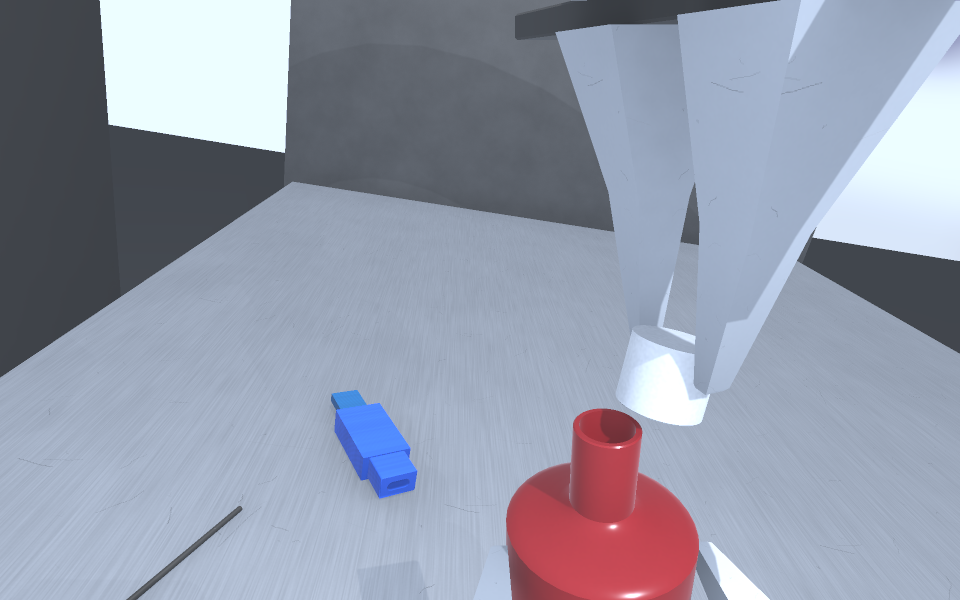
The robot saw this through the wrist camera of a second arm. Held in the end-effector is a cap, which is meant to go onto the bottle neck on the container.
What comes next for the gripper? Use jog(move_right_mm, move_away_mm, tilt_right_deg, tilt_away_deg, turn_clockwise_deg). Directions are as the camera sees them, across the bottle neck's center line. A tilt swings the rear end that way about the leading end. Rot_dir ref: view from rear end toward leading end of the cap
jog(-9.3, -6.4, -9, -12, 0)
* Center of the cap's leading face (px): (657, 406)
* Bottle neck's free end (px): (607, 426)
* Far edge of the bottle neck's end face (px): (610, 408)
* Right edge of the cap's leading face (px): (701, 419)
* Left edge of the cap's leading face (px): (615, 394)
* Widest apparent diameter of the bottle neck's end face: 70 px
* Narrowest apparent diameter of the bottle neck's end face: 38 px
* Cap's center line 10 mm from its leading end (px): (670, 360)
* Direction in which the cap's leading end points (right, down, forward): [-0.19, 0.96, 0.23]
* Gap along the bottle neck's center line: 2.3 mm
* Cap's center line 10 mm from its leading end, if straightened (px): (662, 362)
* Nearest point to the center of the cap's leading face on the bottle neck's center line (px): (608, 416)
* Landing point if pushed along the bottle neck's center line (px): (656, 416)
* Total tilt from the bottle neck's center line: 14.6°
